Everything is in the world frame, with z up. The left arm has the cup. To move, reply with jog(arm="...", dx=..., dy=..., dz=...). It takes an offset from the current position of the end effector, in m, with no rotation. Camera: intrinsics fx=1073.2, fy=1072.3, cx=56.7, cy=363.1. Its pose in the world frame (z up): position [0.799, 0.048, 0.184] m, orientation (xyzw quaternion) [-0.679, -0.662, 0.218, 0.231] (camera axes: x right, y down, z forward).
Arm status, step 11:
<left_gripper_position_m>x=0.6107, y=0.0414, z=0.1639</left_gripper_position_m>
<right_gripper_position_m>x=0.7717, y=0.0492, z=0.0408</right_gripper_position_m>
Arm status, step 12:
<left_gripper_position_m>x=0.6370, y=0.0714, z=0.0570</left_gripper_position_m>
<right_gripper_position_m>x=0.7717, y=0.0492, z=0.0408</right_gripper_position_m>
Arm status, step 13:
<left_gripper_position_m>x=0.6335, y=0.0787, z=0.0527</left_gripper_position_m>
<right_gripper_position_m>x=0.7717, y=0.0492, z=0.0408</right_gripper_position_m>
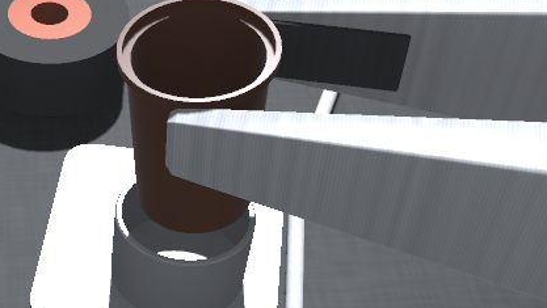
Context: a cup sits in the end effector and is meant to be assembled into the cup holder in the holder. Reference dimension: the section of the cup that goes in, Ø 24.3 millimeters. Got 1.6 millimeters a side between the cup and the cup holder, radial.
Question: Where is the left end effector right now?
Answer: x=0.6335, y=0.0787, z=0.0527
